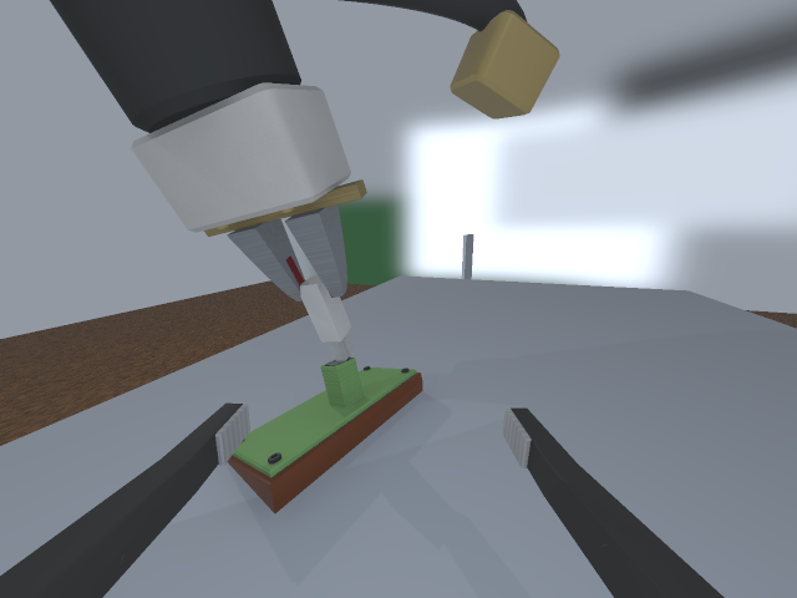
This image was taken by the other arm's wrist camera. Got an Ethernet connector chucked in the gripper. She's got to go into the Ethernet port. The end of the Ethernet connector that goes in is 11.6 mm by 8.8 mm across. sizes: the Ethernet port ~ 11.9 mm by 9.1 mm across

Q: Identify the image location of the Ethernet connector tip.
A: [345, 354]

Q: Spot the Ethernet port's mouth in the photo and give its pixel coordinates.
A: [337, 361]

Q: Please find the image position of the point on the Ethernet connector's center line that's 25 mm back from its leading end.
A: [331, 320]

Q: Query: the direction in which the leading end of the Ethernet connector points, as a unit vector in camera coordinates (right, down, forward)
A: [0.25, 0.86, 0.44]

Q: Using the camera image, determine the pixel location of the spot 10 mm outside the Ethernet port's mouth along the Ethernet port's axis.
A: [333, 345]

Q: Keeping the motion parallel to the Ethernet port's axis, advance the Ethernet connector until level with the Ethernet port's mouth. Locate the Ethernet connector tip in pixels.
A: [346, 358]

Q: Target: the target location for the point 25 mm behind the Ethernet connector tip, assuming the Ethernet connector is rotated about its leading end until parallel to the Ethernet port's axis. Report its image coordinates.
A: [336, 314]

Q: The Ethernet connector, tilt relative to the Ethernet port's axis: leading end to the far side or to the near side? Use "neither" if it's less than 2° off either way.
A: Far side

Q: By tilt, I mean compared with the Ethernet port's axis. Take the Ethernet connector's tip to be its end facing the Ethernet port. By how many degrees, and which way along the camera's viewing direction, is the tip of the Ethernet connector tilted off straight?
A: 20° away from the camera

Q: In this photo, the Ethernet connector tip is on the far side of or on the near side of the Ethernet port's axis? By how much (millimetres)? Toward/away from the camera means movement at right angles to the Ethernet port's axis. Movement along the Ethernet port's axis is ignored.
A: Unclear from this view: probably between 2.0 mm to the near side and 12.0 mm to the far side. A closer look or another angle would help.

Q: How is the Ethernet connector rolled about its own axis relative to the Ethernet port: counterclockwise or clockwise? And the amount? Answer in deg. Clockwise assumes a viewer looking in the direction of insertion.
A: Unclear from this view: somewhere between 7° clockwise and 23° counterclockwise. I'd look again from closer, or from another side.

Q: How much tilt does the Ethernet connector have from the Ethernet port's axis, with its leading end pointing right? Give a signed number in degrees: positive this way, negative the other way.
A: 8
